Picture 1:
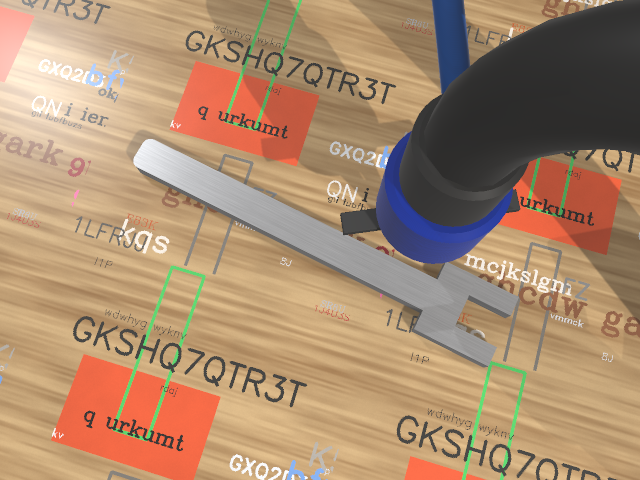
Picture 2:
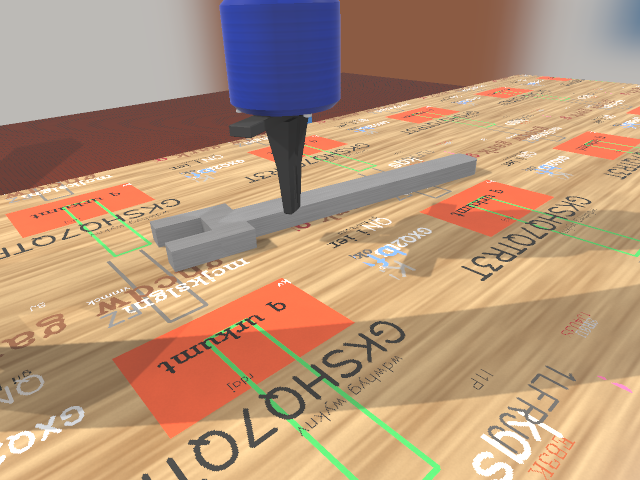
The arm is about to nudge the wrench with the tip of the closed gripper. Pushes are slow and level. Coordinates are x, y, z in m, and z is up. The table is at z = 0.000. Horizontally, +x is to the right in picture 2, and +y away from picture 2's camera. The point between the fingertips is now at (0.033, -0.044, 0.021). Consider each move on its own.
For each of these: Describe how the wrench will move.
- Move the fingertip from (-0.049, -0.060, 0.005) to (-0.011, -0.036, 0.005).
It slides along with almost no turn.
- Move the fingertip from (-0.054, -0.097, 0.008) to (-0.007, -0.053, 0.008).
It slides along with almost no turn.
